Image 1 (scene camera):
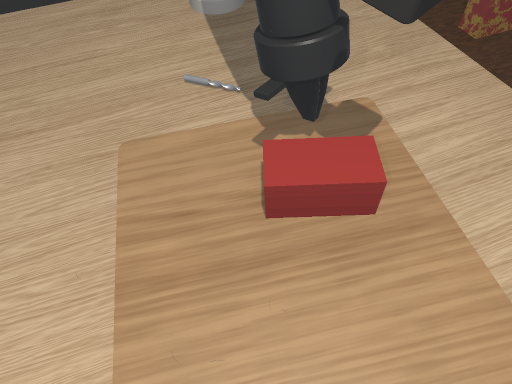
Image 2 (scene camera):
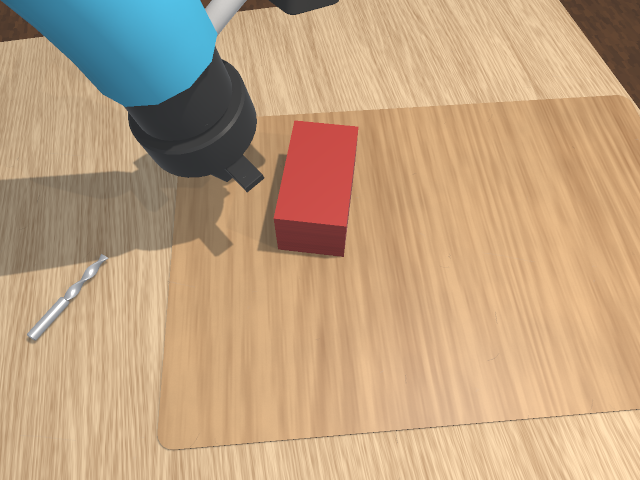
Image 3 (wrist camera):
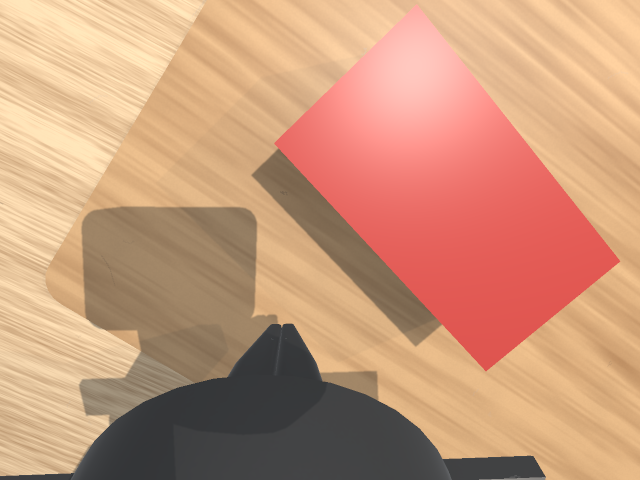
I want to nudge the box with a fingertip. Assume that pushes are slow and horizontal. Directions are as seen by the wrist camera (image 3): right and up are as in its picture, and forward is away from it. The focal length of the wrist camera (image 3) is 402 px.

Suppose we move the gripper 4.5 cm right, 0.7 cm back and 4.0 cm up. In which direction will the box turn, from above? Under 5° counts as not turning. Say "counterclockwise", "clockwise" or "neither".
neither
